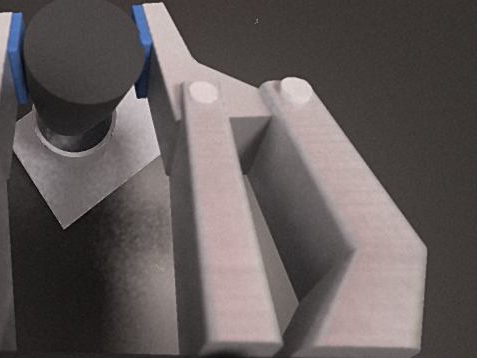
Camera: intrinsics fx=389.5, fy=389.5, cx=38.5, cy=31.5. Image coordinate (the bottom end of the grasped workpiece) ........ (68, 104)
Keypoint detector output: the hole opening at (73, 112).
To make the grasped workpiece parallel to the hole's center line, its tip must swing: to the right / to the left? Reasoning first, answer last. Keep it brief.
Tip at (68, 104)
30 mm back along its center line: (80, 60)
If it were straight, that would be at (62, 73)
The difference has a component of 18.3 px to the right
At about 4.4 px/mm, that's 18.3 / 4.4 = 4.2 mm
Its top leans asin(4.2 / 30) = 8° that way, so its tip points to the left
=> Right
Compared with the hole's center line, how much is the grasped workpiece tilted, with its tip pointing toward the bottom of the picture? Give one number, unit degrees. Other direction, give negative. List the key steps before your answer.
Tip at (68, 104)
30 mm back along its center line: (80, 60)
If it were straight, that would be at (62, 73)
The difference has a component of 13.4 px toward the top of the picture
At about 4.18 px/mm, that's 13.4 / 4.18 = 3.2 mm
Its top leans asin(3.2 / 30) = 6° that way, so its tip points toward the bottom of the picture
=> 6
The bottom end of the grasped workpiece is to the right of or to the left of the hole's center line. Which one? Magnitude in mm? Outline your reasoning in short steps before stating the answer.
Tip at (68, 104), hole at (73, 112)
Gap along the axis ≈ 11.9 mm
Pushed straight in, it lands at (69, 112)
Its miss has a component of 3.6 px to the left
Scale that way ≈ 3.09 px/mm
Offset = 3.6 / 3.09 = 1.2 mm
=> 1.2 mm left
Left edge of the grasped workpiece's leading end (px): (36, 103)
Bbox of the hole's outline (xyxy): [35, 75, 112, 152]
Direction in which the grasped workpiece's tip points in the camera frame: [-0.03, 0.50, 0.87]
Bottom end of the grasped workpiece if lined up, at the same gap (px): (72, 104)
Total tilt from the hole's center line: 10°
